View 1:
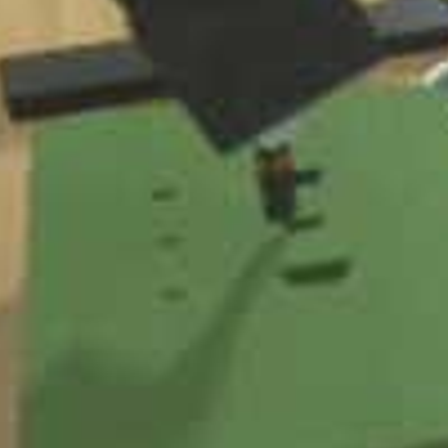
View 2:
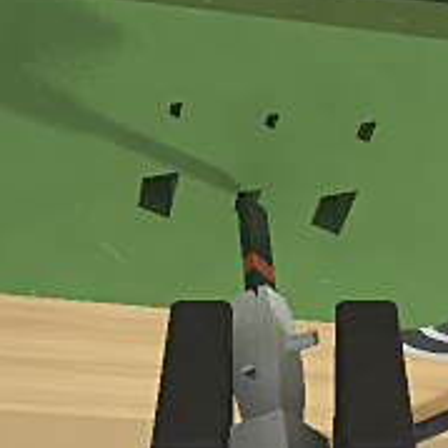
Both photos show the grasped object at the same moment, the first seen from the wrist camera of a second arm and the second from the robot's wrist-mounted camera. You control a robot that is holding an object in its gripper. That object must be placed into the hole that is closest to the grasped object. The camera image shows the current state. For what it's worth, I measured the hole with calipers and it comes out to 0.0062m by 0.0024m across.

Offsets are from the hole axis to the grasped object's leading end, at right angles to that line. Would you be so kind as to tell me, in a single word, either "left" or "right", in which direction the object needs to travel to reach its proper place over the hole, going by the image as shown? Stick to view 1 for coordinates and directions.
right
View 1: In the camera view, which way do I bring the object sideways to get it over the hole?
To the right
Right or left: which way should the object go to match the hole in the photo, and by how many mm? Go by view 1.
Right, 2.3 mm
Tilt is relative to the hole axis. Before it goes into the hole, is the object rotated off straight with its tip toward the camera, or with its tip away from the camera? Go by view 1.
It's rotated with its tip toward the camera.
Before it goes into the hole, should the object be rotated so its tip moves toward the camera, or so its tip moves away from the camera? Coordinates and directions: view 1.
It should be rotated so its tip moves away from the camera.
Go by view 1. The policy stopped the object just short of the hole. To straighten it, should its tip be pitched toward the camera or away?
Its tip should be pitched away from the camera.
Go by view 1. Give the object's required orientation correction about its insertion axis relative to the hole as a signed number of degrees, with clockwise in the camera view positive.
38°
